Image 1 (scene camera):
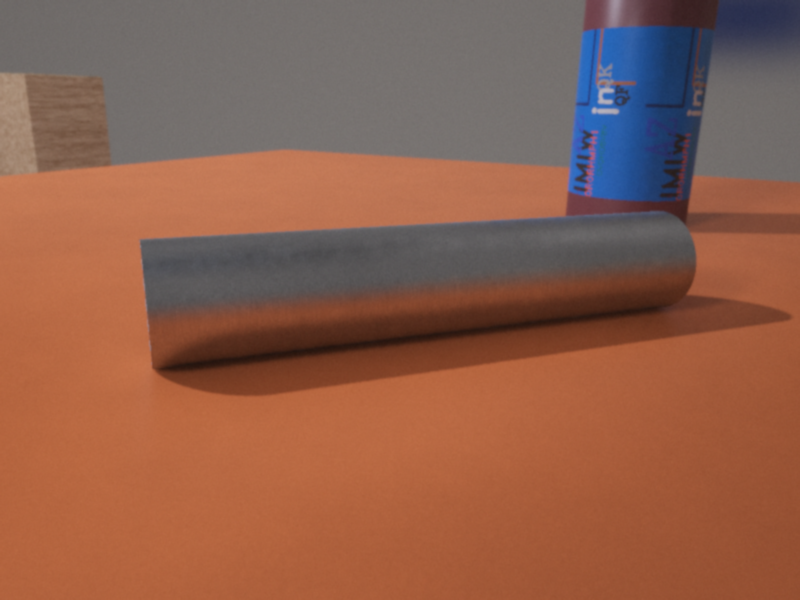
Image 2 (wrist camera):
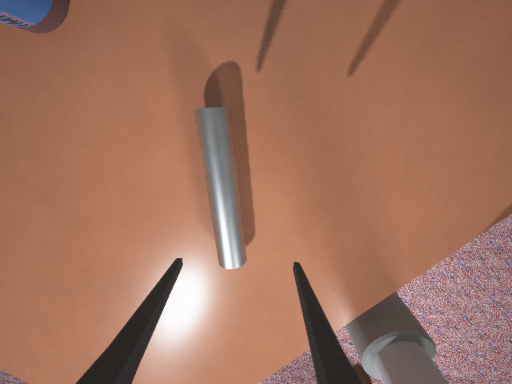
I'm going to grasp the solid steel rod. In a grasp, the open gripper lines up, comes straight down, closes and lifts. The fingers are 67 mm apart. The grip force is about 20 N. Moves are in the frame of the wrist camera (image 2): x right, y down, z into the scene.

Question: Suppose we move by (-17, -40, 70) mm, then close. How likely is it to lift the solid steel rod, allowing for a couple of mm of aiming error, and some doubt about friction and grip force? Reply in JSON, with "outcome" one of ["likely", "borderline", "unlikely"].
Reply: {"outcome": "borderline"}
